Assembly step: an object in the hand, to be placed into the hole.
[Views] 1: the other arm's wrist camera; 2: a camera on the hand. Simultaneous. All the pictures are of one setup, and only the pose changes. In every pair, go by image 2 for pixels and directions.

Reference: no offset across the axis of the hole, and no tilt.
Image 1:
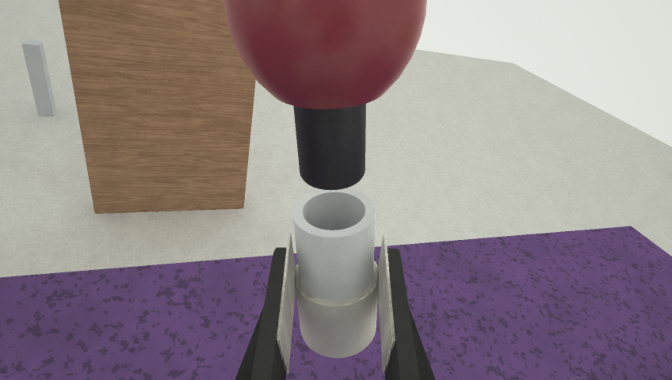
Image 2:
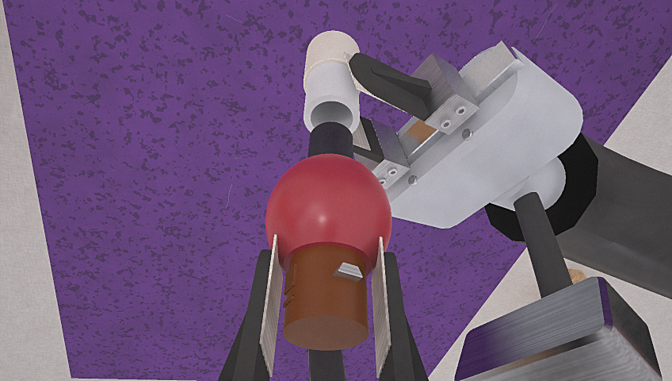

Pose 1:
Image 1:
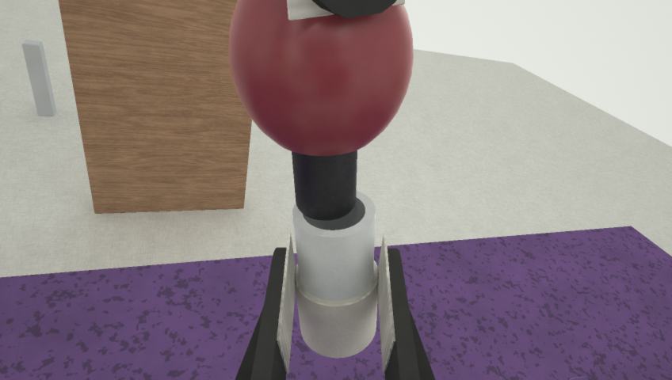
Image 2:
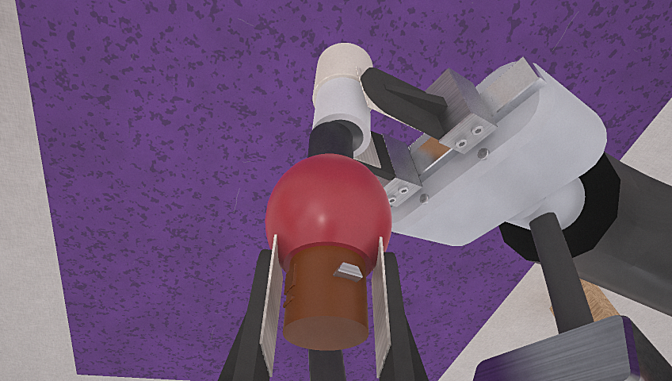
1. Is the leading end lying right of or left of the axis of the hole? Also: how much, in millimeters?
Left, 3 mm
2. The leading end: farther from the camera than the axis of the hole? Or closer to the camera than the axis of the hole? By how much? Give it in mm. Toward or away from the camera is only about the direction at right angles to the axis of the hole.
0 mm
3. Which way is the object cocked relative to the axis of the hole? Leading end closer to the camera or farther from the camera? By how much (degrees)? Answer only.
Farther, 0.2°
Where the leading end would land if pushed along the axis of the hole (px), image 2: (331, 137)
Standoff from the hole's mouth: 0 mm

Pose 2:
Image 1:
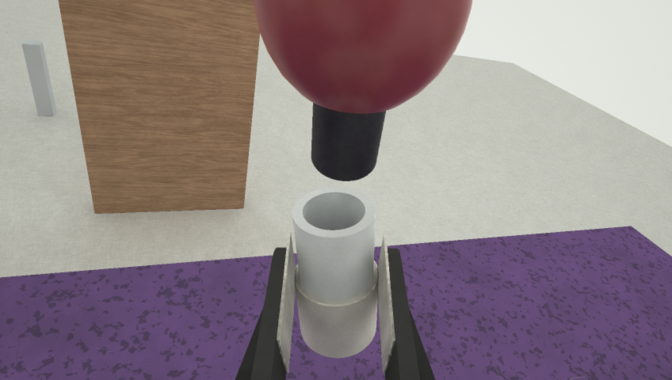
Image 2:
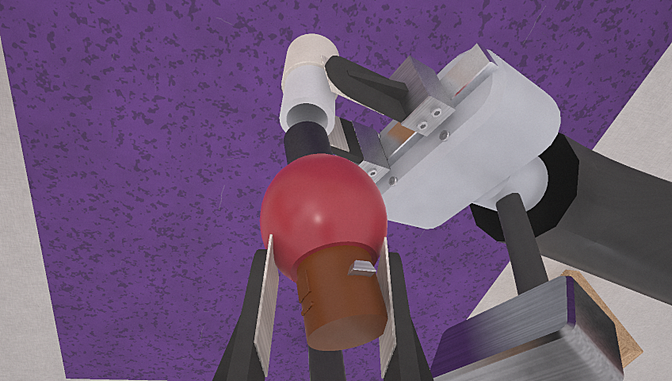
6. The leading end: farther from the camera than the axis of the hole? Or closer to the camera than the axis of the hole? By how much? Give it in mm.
Closer, 3 mm
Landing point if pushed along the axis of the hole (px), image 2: (307, 114)
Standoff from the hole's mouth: 13 mm

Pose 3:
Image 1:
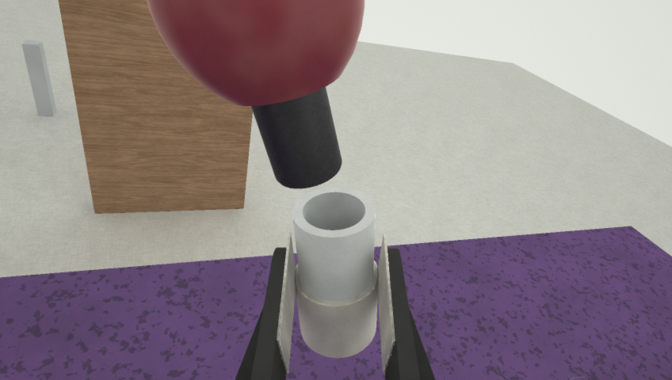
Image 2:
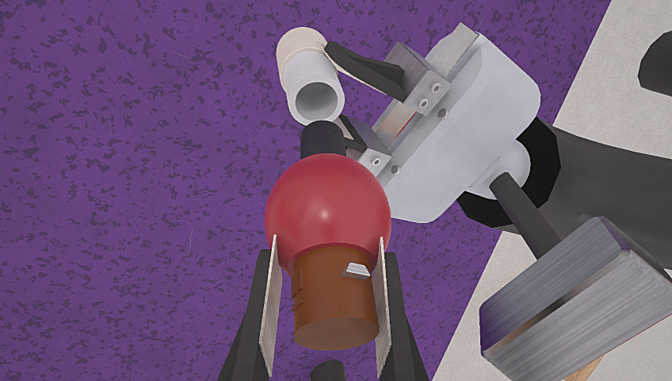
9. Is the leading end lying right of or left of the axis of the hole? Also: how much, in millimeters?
Left, 1 mm
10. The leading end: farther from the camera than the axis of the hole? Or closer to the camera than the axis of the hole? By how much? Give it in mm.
Farther, 6 mm
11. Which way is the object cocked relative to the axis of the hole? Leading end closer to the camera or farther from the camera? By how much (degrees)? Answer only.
Closer, 6.6°
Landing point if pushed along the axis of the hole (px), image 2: (316, 116)
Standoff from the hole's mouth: 14 mm

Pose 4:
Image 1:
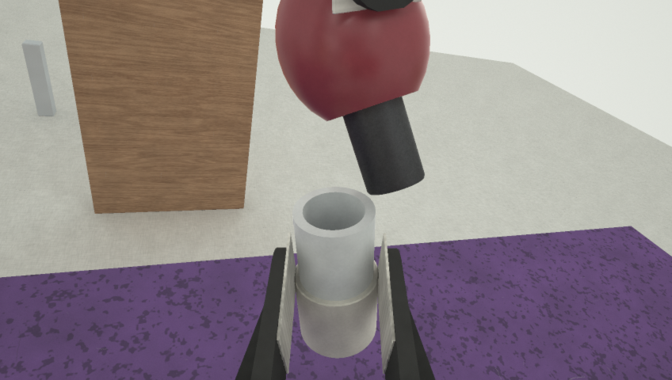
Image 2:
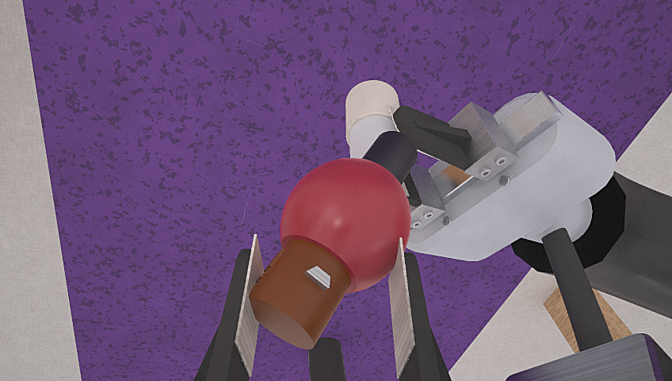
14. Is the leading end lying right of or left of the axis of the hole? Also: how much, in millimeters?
Right, 8 mm
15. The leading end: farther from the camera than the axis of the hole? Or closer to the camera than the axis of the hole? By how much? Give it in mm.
Closer, 15 mm
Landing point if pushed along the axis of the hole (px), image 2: (396, 141)
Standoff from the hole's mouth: 4 mm

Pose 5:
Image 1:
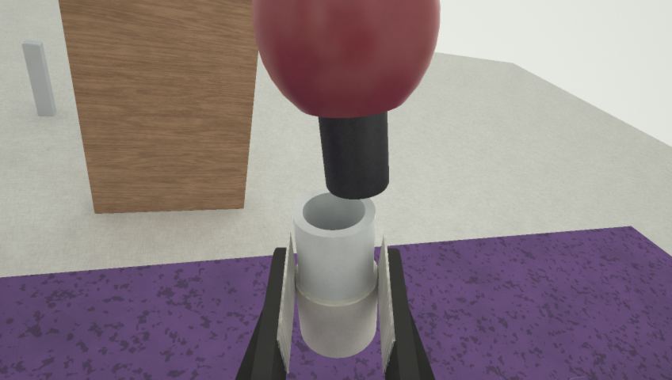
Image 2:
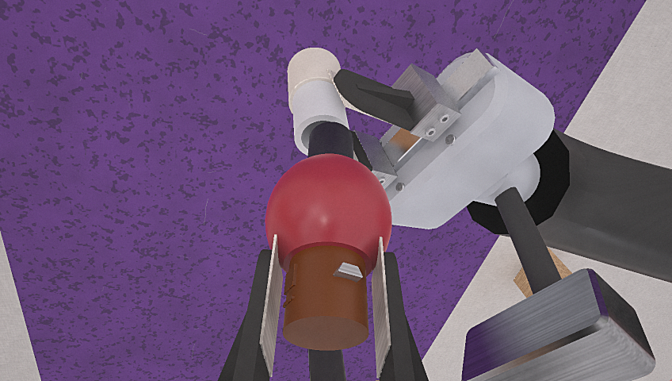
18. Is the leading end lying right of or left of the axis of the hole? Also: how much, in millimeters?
Right, 3 mm
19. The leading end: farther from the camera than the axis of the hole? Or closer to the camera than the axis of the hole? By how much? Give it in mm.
Closer, 5 mm
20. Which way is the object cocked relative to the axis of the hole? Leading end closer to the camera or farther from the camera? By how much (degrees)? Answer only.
Farther, 0.8°
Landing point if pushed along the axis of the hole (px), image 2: (329, 125)
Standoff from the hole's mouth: 7 mm
